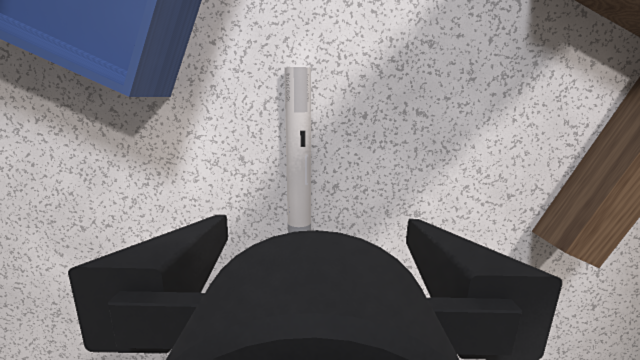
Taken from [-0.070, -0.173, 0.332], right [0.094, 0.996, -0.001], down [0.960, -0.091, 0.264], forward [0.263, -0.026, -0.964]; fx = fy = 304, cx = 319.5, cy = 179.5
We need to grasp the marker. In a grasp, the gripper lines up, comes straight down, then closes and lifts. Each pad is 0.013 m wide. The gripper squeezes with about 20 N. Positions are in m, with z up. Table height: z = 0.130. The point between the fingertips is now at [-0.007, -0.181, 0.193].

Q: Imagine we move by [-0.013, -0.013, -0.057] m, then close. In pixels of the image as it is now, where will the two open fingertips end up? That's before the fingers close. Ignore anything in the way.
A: [230, 174] and [364, 177]

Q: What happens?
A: It's held firmly, and lifts cleanly.

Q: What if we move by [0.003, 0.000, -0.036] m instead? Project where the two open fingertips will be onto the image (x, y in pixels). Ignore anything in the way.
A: [245, 207] and [390, 210]

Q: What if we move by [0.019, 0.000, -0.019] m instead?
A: [244, 243] and [399, 246]

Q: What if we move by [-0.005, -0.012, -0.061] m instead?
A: [235, 185] and [365, 187]

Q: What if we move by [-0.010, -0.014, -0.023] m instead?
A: [211, 195] and [369, 199]

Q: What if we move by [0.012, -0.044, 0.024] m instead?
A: [116, 284] and [320, 288]

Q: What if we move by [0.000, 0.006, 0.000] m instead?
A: [239, 225] and [418, 229]
